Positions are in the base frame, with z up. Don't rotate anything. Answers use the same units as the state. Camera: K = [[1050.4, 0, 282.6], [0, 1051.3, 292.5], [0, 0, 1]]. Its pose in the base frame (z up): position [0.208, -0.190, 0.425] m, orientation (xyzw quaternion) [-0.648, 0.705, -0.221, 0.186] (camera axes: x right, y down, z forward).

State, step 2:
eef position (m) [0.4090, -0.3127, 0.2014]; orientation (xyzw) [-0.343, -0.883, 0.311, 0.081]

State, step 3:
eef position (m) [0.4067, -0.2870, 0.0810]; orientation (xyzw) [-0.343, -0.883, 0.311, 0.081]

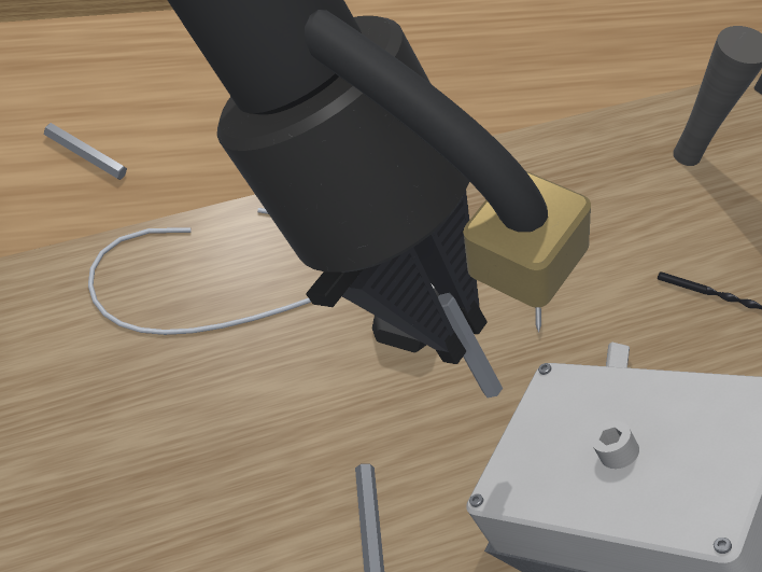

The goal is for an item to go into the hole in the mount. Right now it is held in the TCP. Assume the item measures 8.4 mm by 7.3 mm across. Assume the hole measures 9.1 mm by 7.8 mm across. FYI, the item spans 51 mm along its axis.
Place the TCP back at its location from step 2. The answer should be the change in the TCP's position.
[0.0023, -0.0257, 0.1204]

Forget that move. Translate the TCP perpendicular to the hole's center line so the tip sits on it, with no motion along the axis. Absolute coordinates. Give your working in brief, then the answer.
Now at [0.4067, -0.2870, 0.0810]
Move by [-0.0170, -0.0274, 0.0247]
x: 0.4067 - 0.0170 = 0.3897
y: -0.2870 - 0.0274 = -0.3144
z: 0.0810 + 0.0247 = 0.1057
Final answer: [0.3897, -0.3144, 0.1057]
